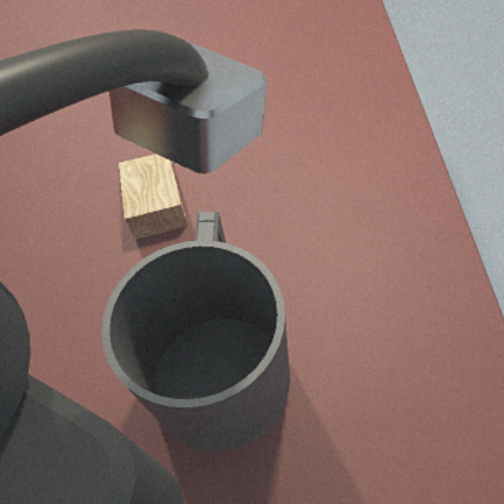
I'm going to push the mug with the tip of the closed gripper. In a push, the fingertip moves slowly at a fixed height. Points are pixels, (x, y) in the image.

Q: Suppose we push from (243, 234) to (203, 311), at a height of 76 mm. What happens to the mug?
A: It slides along with almost no turn.
